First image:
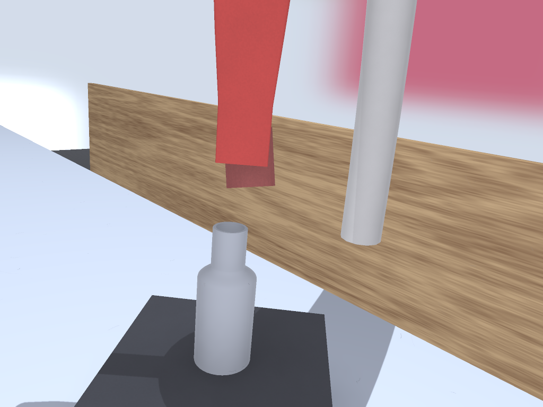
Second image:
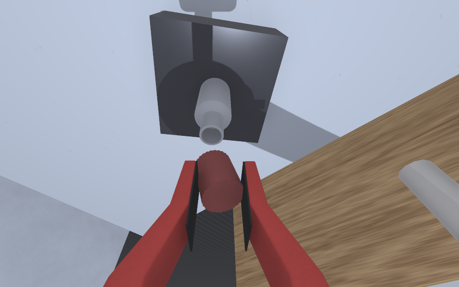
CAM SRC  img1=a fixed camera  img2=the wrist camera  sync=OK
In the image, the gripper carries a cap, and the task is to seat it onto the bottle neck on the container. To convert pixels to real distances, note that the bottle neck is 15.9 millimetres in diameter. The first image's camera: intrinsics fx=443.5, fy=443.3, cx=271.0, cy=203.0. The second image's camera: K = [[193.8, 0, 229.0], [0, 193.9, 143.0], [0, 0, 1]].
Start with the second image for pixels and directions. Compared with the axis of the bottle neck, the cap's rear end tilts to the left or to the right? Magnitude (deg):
Right, 13 degrees
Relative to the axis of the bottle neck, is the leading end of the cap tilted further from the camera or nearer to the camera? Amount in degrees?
Further, 8 degrees
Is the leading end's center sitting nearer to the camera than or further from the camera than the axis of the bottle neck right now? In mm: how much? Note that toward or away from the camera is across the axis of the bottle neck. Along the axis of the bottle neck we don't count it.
Further, 8 mm
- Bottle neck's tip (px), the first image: (230, 227)
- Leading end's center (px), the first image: (250, 186)
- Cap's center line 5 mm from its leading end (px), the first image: (250, 175)
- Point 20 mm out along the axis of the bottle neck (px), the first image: (233, 184)
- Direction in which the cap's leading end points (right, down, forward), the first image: [0.05, 1.00, 0.04]
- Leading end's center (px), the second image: (212, 165)
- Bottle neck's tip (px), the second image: (211, 135)
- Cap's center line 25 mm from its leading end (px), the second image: (223, 195)
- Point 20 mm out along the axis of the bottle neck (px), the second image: (209, 156)
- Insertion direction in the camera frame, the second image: [-0.03, -0.62, 0.79]
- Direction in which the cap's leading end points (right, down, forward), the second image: [-0.27, -0.50, 0.82]
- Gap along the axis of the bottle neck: 19 mm
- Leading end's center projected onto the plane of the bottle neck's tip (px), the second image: (214, 145)
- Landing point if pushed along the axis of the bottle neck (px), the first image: (247, 227)
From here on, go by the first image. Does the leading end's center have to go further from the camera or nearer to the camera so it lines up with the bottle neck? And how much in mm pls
Nearer, 1 mm
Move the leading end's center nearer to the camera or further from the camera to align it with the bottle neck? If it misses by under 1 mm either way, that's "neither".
Nearer
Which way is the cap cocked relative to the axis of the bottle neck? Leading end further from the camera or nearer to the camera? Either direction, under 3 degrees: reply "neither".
Nearer
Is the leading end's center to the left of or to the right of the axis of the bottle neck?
Right
